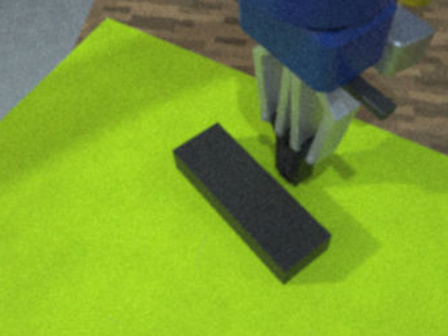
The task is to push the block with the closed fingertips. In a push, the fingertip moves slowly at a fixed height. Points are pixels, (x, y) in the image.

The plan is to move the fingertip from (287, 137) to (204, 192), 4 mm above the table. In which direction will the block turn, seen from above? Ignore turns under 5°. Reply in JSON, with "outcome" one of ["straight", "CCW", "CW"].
{"outcome": "CCW"}
